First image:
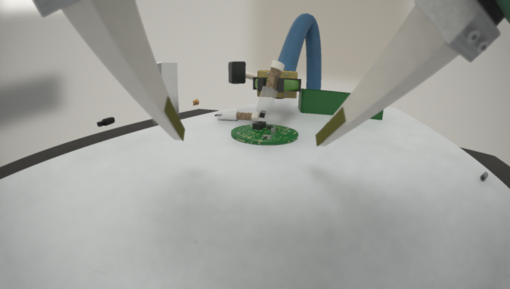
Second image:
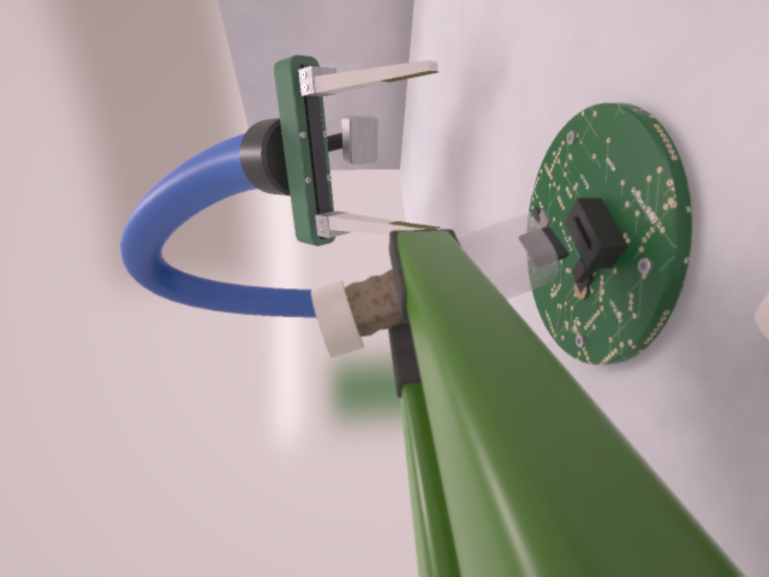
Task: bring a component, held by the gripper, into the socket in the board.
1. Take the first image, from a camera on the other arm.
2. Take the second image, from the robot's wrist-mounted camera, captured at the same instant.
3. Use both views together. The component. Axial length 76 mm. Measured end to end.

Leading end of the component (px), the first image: (261, 117)
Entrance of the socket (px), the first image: (259, 122)
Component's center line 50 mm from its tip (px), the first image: (272, 81)
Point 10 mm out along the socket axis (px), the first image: (259, 115)
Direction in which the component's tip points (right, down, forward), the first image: [-0.29, 0.93, 0.20]
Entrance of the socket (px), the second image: (581, 233)
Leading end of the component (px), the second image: (558, 241)
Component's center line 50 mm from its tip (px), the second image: (403, 294)
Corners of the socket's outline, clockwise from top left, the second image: (576, 215), (591, 245), (587, 251), (572, 221)
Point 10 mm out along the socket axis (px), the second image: (549, 233)
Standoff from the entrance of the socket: 7 mm
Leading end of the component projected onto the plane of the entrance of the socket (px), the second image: (579, 240)
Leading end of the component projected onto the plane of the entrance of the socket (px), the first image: (261, 122)
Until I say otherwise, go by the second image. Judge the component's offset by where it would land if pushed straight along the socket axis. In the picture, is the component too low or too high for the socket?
It's too low in the picture.
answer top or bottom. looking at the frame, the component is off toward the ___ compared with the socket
bottom
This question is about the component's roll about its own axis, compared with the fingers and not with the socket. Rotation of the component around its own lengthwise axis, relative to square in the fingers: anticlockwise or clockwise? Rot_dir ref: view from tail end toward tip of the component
Clockwise
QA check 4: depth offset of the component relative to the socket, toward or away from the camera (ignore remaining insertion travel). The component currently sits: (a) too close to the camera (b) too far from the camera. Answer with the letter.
b
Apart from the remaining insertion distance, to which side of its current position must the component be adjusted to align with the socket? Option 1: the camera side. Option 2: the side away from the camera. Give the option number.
1
